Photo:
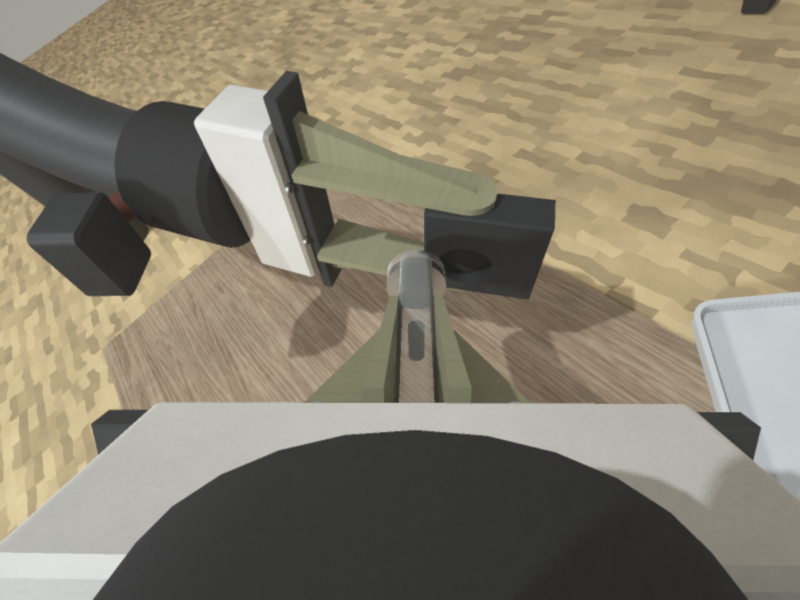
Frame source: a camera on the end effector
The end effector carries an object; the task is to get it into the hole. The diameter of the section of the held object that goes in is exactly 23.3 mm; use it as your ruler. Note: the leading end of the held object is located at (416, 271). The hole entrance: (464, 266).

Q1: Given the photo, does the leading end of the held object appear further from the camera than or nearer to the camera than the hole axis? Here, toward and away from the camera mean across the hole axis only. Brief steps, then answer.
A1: Tip at (416, 271), hole at (464, 266)
Gap along the axis ≈ 13.1 mm
Pushed straight in, it lands at (421, 247)
Its miss has a component of 10.8 px nearer to the camera
Scale that way ≈ 1.47 px/mm
Offset = 10.8 / 1.47 = 7.3 mm
Final answer: Nearer

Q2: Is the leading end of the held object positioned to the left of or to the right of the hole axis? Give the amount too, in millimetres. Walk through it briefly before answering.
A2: Tip at (416, 271), hole at (464, 266)
Gap along the axis ≈ 13.1 mm
Pushed straight in, it lands at (421, 247)
Its miss has a component of 45.8 px to the left
Scale that way ≈ 2.34 px/mm
Offset = 45.8 / 2.34 = 19.6 mm
Final answer: 19.6 mm left

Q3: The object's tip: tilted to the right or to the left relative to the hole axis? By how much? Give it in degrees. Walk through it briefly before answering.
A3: Tip at (416, 271)
50 mm back along its center line: (416, 366)
If it were straight, that would be at (388, 385)
The difference has a component of 24.6 px to the right
At about 2.99 px/mm, that's 24.6 / 2.99 = 8.2 mm
Its tail end leans asin(8.2 / 50) = 9° that way, so its tip points to the left
Final answer: 9° left

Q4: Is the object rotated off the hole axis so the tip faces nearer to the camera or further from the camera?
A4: Further

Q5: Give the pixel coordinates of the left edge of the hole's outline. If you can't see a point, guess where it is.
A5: (437, 261)

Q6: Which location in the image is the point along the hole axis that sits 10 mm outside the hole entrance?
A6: (461, 285)

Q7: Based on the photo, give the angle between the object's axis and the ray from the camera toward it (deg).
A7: 38

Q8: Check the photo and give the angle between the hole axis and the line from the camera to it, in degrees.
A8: 52

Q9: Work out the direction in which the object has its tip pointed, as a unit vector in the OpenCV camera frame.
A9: [0.02, -0.66, 0.75]
